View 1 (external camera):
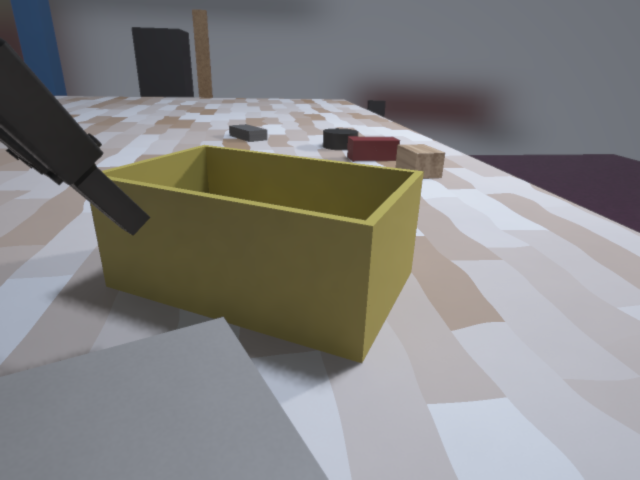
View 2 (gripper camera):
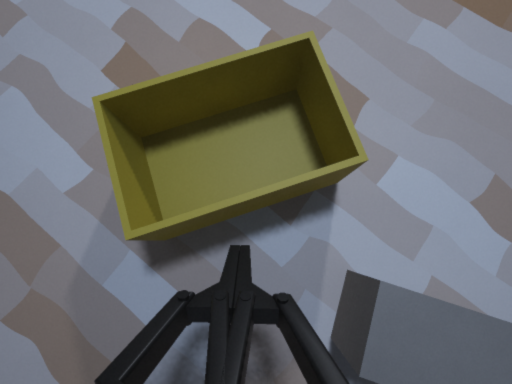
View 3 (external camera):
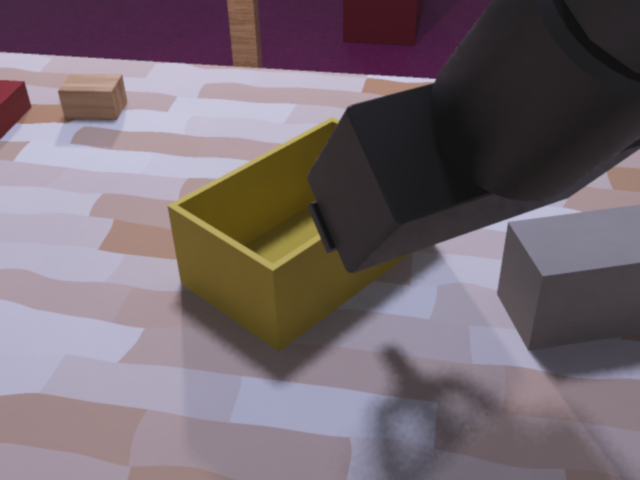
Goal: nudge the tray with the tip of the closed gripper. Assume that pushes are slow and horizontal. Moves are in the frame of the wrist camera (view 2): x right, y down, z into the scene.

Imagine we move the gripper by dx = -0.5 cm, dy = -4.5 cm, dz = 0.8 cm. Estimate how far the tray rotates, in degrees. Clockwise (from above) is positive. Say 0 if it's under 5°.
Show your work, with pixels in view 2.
The push goes from [240, 251] to [233, 169].
In view 2, it goes mostly up.
The center of mass is at [232, 149]. Projected to the push's height, it's at [227, 131].
The push's line passes through the center of mass.
Pushing up, through the center of mass, slides it with almost no turn.
Answer: 0
